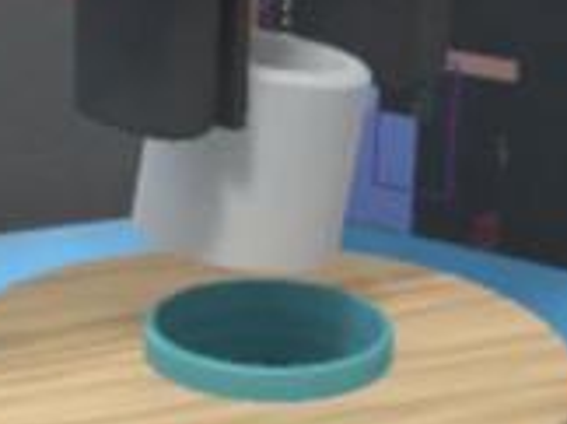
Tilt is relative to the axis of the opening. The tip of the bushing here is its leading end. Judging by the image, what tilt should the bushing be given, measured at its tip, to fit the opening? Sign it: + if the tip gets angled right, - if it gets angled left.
8°

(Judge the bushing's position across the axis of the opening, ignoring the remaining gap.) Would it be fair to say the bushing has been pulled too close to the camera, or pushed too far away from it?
pushed

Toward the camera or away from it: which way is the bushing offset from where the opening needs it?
Away

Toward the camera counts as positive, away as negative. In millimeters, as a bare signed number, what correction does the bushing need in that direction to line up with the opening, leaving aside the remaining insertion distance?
4.3

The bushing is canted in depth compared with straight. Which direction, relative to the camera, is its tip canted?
Toward the camera

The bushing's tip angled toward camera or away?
toward

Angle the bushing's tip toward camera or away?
away

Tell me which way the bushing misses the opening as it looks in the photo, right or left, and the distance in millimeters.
Left, 4.8 millimeters

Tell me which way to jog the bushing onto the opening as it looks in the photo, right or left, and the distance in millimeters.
Right, 4.8 millimeters

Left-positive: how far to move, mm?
-4.8 mm
